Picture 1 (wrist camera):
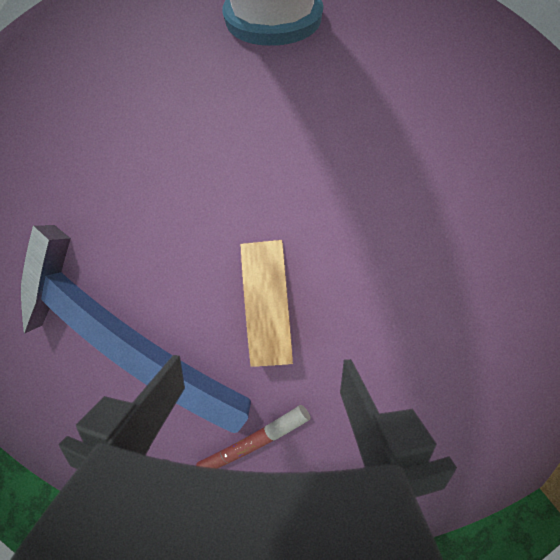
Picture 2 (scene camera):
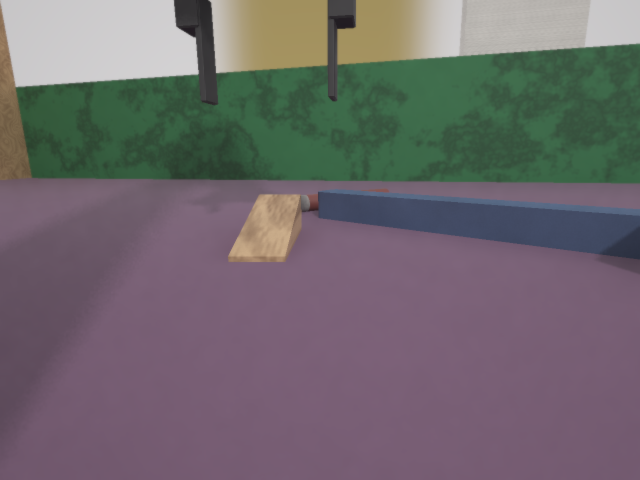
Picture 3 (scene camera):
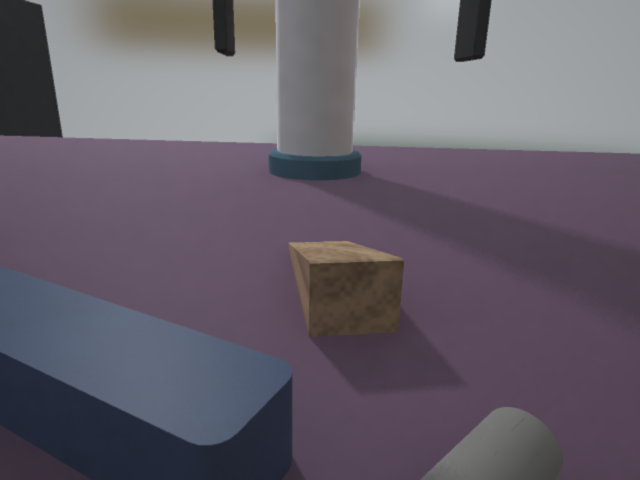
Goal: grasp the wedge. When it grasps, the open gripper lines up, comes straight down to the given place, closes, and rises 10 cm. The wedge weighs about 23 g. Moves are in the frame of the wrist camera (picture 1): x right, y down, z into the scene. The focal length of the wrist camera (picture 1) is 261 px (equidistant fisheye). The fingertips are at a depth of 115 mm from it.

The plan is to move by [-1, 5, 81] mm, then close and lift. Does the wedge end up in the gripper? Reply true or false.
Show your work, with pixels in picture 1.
Open fingertips: [218, 343] and [315, 345]
Their height above the table: 9 mm
Way in: clear.
The fingers overlap it by 17 mm from their tips.
Width at the pads: 30 mm
Once gripped, the pads press on it head-on.
Weight: about 23 g
Center of mass: [268, 316], 26 mm horizontally from the middle of where it's gripped
The pads can hold that.
Answer: true

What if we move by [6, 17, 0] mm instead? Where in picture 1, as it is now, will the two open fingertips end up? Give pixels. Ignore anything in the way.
[198, 404] and [351, 407]

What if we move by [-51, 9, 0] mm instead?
[103, 377] and [232, 394]
